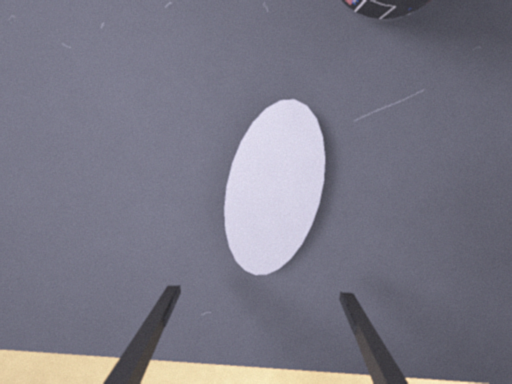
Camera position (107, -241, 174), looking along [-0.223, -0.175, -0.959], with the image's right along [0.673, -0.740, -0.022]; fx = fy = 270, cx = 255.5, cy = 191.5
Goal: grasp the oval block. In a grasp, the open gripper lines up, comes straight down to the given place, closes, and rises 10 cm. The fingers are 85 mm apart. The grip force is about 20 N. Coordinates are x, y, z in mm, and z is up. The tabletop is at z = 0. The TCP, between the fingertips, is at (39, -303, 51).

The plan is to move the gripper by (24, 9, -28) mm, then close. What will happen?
The fingers miss it, and close on air.
